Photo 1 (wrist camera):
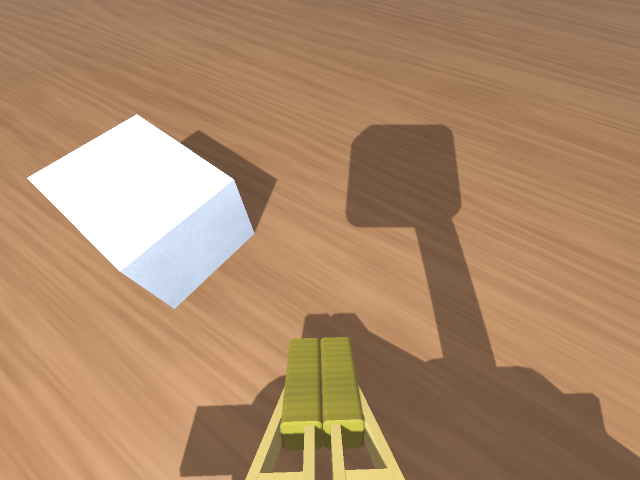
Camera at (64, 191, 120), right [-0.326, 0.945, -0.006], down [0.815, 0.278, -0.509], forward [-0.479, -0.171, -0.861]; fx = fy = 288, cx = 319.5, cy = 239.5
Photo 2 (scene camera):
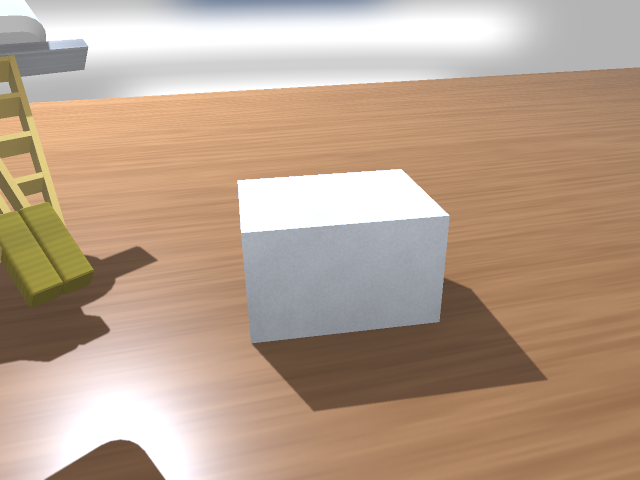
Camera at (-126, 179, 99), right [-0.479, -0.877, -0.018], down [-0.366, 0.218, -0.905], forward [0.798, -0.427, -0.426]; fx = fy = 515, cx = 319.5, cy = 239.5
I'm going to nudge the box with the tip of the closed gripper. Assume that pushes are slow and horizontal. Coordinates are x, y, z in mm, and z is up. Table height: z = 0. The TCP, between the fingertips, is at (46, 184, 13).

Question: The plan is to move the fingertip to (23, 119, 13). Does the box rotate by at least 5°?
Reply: No.

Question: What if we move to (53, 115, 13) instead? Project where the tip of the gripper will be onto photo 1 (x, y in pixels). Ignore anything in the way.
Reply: (145, 304)

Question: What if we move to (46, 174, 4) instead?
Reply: (296, 344)

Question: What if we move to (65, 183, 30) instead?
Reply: (294, 403)
